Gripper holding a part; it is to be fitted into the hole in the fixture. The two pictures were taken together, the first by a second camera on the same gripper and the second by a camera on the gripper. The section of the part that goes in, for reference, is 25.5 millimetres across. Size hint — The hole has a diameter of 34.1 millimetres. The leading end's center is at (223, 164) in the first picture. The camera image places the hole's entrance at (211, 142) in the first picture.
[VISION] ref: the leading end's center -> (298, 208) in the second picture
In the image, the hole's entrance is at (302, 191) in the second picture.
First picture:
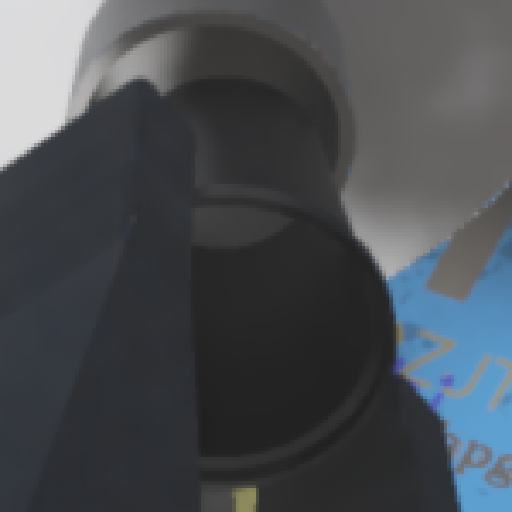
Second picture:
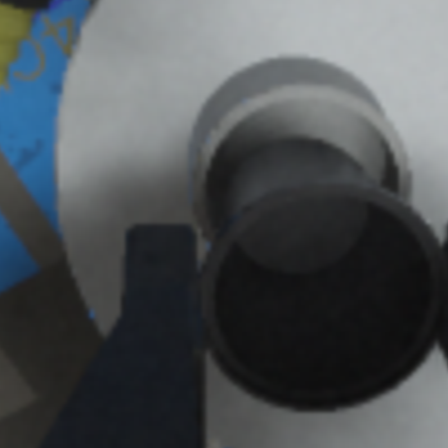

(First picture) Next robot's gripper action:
It's lined up and straight, so push it straight in.
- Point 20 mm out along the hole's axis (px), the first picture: (209, 233)
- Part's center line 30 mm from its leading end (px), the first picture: (223, 319)
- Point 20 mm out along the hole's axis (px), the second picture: (317, 239)
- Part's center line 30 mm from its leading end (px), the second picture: (321, 288)
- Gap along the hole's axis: 5 mm
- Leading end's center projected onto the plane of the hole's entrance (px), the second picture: (295, 197)
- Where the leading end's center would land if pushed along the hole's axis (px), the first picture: (223, 144)
